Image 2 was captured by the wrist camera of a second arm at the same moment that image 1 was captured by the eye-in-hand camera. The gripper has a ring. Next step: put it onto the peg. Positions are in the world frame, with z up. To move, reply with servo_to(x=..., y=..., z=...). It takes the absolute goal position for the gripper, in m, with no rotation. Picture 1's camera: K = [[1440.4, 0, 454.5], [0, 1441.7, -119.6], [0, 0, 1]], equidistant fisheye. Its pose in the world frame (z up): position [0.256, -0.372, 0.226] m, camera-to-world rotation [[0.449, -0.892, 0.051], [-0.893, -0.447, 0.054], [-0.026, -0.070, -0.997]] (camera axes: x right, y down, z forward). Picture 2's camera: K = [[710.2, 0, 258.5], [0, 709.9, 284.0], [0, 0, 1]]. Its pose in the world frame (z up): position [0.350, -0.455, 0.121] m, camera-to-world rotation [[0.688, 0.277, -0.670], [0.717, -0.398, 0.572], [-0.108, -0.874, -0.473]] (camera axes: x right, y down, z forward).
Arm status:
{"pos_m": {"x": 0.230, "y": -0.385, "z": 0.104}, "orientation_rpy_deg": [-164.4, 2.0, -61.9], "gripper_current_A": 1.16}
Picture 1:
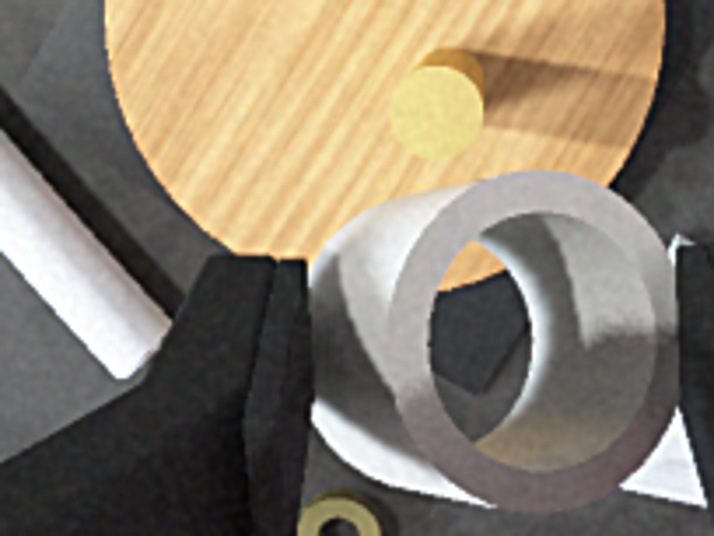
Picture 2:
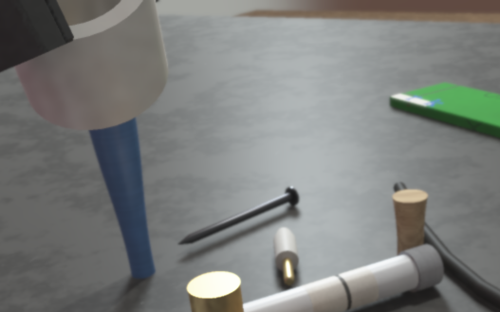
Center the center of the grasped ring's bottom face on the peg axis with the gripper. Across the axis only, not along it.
servo_to(x=0.245, y=-0.376, z=0.104)
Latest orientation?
[-164.4, 2.0, -61.9]
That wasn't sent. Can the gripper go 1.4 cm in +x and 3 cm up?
servo_to(x=0.244, y=-0.385, z=0.134)
